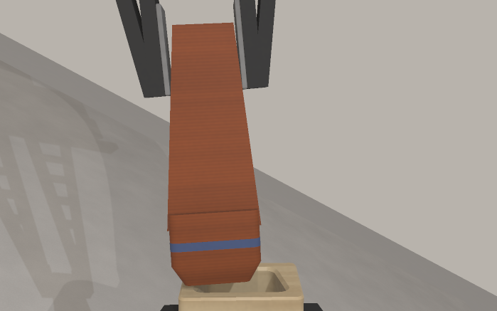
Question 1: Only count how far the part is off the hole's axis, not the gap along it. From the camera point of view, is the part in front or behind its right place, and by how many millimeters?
In front, 1 mm

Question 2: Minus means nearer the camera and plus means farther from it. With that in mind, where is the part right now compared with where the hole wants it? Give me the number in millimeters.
-1 mm

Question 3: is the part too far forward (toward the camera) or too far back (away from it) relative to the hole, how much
too far forward, 1 mm

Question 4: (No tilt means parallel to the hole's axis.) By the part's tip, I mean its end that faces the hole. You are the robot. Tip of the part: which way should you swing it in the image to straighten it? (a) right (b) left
b

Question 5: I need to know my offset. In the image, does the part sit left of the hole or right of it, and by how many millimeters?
Left of it, 4 mm

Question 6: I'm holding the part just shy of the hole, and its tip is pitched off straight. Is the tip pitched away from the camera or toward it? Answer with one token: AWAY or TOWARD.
TOWARD

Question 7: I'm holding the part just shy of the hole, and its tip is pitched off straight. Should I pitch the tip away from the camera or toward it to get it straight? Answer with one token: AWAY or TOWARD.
AWAY
